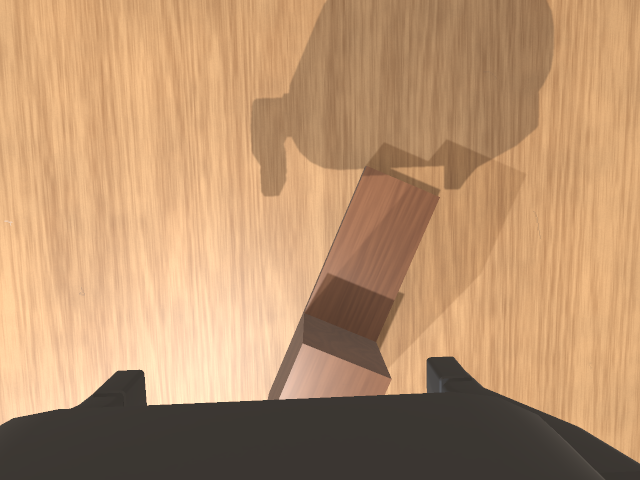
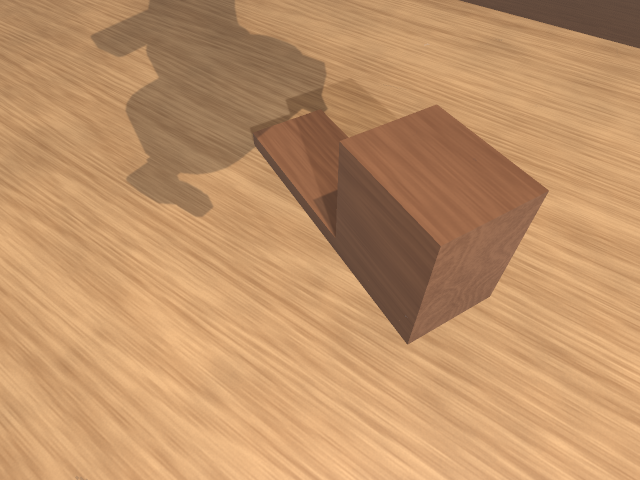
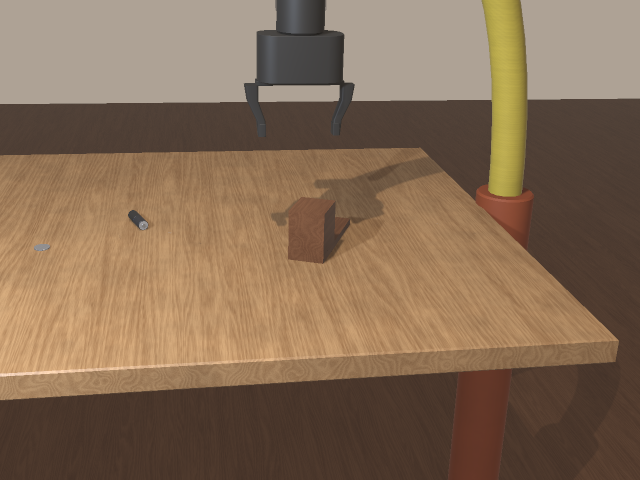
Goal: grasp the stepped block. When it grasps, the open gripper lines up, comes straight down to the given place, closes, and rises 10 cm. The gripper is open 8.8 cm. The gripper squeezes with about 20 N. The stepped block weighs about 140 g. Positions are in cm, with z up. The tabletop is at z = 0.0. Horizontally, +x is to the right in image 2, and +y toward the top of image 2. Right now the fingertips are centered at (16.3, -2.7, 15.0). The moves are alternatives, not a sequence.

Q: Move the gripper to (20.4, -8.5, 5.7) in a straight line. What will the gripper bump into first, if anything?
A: The stepped block

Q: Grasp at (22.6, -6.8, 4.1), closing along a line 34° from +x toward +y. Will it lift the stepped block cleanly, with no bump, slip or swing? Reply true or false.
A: true

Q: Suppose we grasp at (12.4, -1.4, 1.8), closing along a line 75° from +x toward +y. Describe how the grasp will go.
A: The fingers miss it, and close on air.
